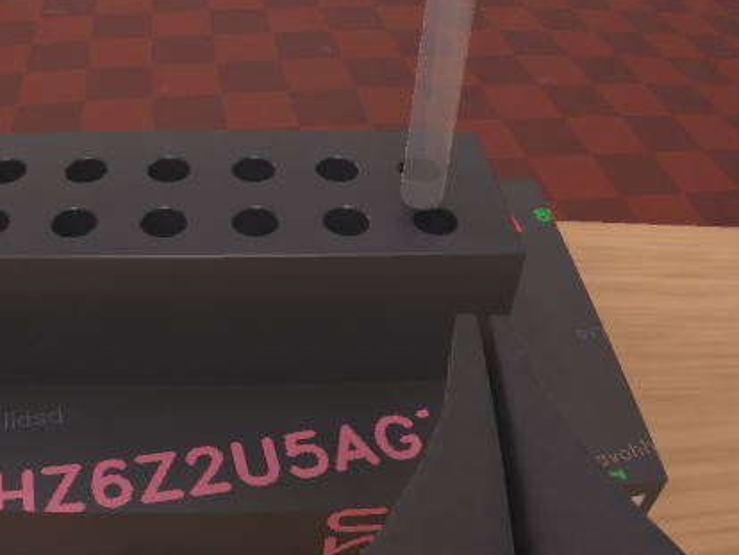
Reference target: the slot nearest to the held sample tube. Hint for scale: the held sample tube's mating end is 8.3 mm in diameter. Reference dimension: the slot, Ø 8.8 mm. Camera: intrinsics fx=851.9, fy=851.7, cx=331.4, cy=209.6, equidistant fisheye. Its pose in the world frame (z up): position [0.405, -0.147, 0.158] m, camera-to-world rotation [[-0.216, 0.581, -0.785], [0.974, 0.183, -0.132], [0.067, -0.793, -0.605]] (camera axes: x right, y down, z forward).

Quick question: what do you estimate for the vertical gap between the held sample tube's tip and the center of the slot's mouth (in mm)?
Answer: 2.5 mm
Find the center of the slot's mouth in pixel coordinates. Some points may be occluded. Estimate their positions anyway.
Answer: (435, 219)
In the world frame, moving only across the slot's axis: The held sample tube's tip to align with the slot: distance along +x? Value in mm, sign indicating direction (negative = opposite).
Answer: +2.7
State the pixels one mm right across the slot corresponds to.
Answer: 5.1
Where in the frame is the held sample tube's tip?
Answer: (420, 198)
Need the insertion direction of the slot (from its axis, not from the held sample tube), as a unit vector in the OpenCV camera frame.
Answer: [-0.07, 0.79, 0.61]
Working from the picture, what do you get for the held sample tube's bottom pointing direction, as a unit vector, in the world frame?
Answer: [0.00, 0.00, -1.00]
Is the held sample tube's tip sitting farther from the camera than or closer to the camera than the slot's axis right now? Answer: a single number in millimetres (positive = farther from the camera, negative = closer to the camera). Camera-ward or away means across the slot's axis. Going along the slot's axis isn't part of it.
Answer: +2.8
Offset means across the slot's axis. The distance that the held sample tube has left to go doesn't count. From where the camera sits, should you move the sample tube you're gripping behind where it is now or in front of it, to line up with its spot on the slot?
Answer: In front
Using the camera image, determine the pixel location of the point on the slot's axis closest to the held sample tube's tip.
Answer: (436, 209)
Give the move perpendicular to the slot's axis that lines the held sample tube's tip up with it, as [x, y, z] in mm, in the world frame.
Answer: [2.7, 3.5, 0.0]
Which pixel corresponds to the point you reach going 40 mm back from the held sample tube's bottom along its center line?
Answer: (449, 10)
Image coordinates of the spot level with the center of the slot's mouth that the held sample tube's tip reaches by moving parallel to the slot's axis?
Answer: (419, 208)
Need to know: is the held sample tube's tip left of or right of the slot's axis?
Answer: Left
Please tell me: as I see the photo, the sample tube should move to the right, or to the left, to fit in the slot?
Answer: To the right
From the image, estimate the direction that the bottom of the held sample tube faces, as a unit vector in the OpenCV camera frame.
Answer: [-0.07, 0.79, 0.61]
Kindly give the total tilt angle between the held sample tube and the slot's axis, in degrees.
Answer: 0.0°
